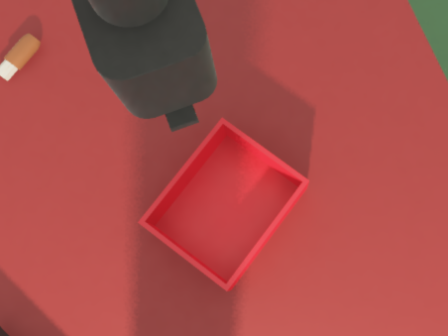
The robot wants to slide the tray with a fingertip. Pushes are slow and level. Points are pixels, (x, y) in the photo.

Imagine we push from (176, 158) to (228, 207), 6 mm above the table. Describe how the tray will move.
It slides along with almost no turn.
